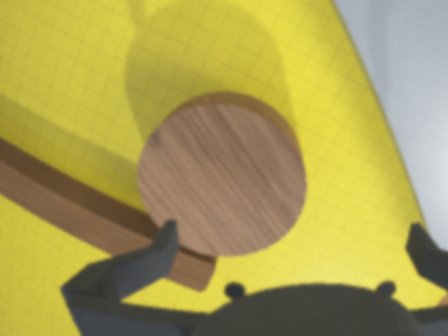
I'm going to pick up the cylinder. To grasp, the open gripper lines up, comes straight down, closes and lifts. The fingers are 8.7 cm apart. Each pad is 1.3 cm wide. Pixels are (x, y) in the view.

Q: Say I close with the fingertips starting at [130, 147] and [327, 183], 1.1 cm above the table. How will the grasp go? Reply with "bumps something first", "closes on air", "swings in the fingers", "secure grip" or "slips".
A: secure grip
